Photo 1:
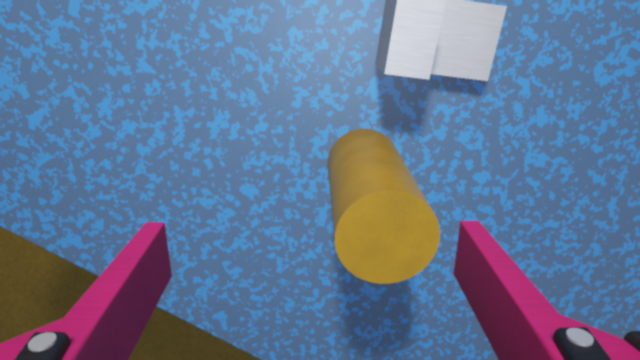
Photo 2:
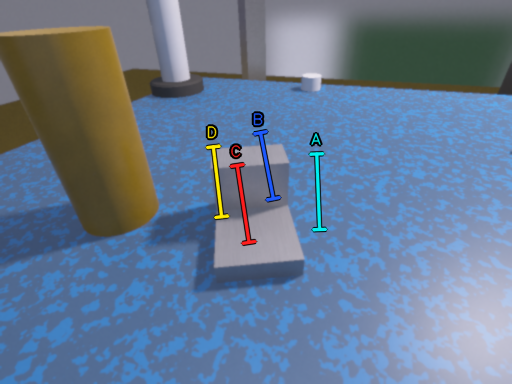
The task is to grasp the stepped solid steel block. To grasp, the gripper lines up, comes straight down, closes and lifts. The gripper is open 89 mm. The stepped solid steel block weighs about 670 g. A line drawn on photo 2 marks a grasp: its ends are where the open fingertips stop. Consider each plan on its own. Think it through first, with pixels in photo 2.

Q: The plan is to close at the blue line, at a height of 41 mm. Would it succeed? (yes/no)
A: Open fingertips: (260, 132) and (273, 198)
Way in: clear.
The fingers overlap it by 3 mm from their tips.
Width at the pads: 27 mm
Once gripped, the pads press on it head-on.
Weight: about 670 g
Center of mass: (252, 201), 16 mm horizontally from the middle of where it's gripped
The pads can hold that.
Answer: yes

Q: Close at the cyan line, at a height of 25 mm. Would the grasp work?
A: Open fingertips: (319, 229) and (316, 153)
Way in: clear.
Between the pads: nothing. They close 9 mm to the side of it.
Answer: No
